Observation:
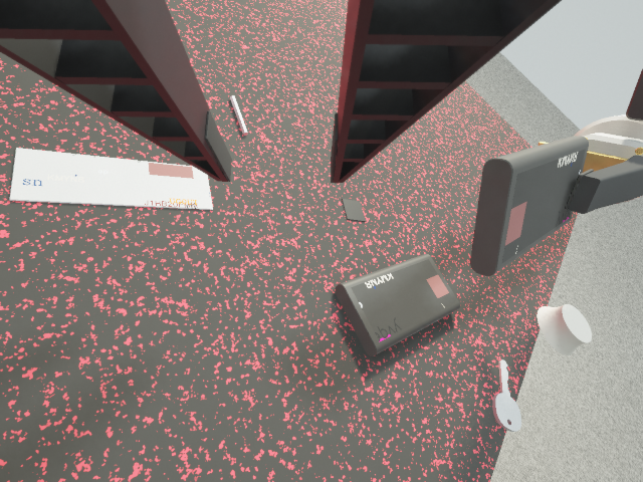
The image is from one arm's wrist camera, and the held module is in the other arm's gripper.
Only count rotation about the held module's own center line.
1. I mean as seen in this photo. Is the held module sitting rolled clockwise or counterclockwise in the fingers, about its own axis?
counterclockwise

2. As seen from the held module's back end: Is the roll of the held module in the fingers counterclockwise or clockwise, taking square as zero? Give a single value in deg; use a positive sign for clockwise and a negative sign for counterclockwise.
8

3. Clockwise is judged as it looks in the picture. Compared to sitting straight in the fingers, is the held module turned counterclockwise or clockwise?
counterclockwise

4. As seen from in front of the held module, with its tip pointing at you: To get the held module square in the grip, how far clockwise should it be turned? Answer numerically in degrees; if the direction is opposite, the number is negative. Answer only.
8

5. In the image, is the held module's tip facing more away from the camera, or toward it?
toward
